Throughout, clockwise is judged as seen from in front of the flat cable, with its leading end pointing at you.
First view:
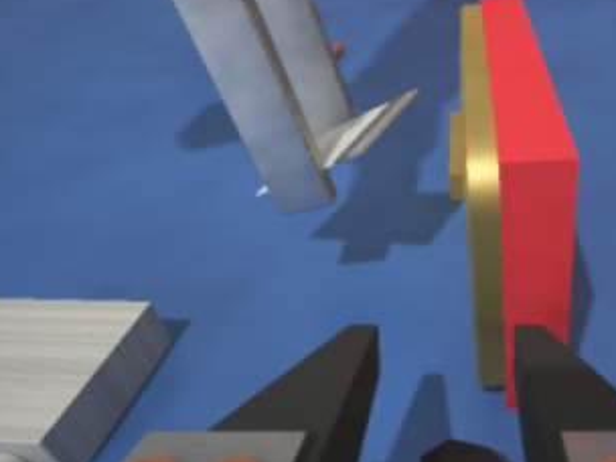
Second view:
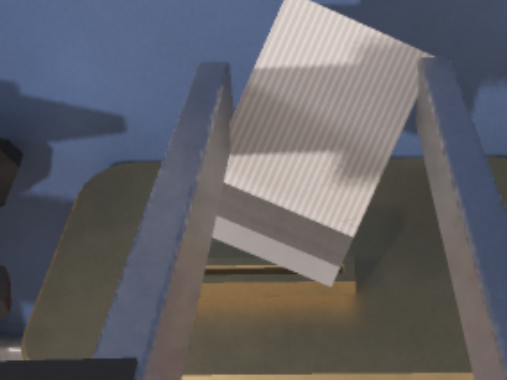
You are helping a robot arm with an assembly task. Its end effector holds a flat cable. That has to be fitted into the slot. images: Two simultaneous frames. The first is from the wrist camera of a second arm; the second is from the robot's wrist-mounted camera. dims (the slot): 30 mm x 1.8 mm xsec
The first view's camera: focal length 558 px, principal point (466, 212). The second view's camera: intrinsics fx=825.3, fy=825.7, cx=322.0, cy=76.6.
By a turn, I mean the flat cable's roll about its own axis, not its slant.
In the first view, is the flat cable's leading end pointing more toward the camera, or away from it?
toward
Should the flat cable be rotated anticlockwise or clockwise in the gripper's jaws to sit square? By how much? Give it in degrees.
anticlockwise, 5 deg
